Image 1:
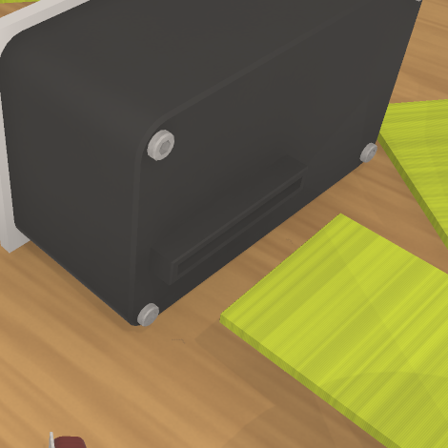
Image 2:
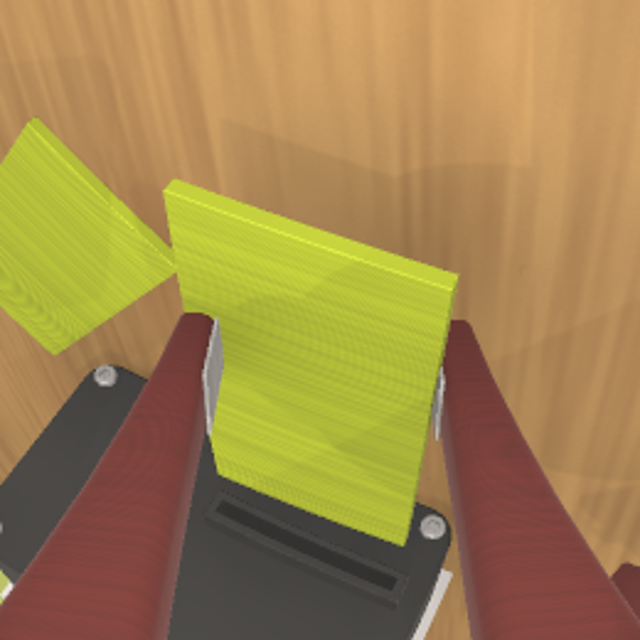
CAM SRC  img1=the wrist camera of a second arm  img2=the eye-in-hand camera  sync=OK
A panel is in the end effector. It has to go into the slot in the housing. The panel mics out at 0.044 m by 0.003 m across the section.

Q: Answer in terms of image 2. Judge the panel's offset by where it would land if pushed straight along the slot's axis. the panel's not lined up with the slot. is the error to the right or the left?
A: to the right
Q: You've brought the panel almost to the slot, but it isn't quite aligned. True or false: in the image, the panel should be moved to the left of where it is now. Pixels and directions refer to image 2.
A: True
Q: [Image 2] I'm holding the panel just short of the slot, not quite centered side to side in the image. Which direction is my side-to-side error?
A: Rightward.
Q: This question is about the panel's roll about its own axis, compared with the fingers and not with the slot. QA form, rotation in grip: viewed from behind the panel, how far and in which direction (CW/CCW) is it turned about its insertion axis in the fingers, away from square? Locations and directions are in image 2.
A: 22° CW
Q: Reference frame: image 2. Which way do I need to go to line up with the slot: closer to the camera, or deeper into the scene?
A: Closer to the camera.
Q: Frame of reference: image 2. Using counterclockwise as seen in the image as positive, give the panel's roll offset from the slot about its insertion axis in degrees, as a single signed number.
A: 3
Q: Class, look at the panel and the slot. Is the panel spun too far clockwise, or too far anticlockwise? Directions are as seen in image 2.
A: anticlockwise
